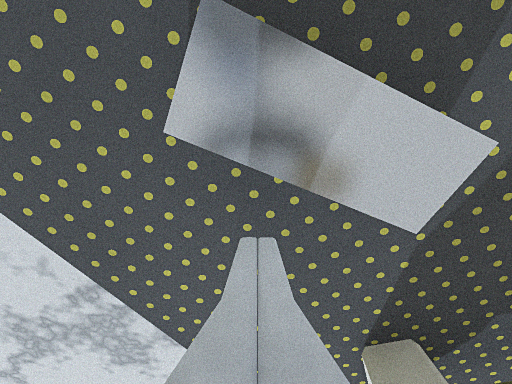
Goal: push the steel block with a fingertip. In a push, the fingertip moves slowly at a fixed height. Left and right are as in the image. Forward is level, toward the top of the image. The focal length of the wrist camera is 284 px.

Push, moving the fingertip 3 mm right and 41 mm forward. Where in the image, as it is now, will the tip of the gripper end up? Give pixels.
(270, 130)

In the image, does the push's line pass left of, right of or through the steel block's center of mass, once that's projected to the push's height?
Left of it

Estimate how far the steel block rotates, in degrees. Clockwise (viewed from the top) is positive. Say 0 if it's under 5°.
19
